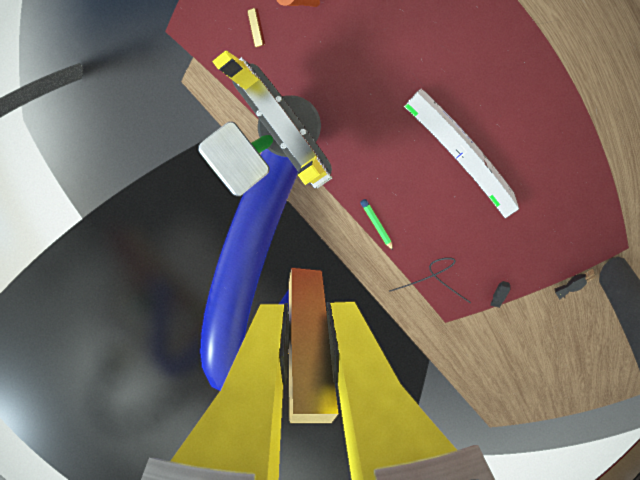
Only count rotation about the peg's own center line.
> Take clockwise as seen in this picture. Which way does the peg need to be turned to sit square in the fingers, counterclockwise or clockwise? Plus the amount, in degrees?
Counterclockwise, 11°
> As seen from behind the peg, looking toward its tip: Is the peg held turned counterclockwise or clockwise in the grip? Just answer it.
Clockwise
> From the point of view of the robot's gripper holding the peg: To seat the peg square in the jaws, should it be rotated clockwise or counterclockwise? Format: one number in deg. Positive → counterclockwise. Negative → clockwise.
11
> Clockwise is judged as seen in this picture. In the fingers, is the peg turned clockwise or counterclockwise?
Clockwise
